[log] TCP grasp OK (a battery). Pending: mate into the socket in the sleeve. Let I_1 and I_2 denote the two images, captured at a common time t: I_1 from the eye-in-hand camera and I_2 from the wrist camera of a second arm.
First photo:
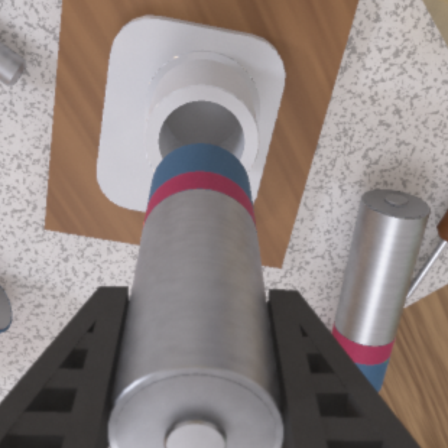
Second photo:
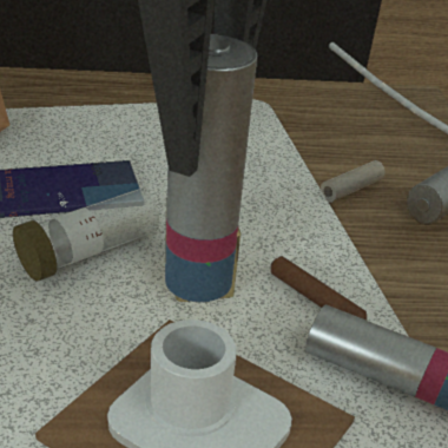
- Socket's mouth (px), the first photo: (201, 142)
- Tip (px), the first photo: (200, 189)
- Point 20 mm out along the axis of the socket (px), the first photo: (200, 174)
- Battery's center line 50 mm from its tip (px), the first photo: (197, 333)
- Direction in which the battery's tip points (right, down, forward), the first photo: [0.00, -0.48, 0.88]
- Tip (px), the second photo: (198, 281)
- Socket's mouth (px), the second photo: (194, 347)
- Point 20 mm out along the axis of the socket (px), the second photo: (197, 301)
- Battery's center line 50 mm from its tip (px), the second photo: (208, 129)
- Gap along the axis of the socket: 28 mm
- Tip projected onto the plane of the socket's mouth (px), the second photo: (194, 347)
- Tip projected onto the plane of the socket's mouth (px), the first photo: (201, 142)
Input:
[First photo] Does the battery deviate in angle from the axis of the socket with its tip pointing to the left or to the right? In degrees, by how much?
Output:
0°
